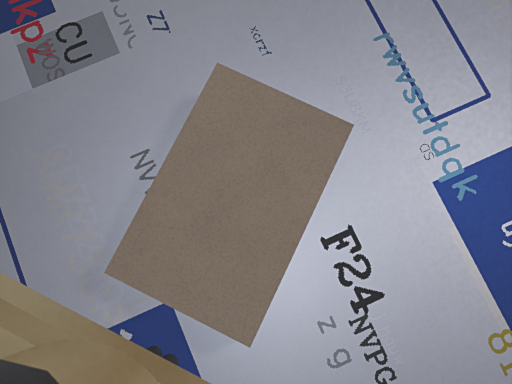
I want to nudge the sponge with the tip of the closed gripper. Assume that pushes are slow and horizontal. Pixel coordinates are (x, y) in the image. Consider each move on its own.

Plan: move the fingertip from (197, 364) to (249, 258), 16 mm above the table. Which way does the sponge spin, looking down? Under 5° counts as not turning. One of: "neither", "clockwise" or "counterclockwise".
counterclockwise

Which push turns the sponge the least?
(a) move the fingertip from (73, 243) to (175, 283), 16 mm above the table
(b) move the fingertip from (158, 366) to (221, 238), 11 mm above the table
(b)

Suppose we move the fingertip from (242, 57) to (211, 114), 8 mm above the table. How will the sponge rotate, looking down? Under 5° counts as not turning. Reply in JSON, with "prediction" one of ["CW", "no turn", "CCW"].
{"prediction": "CCW"}

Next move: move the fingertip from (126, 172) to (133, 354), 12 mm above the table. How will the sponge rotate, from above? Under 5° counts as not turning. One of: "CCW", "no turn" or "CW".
CCW

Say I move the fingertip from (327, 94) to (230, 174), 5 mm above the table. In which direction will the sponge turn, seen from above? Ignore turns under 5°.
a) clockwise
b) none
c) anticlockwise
c

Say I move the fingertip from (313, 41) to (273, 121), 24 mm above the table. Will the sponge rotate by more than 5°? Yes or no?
No
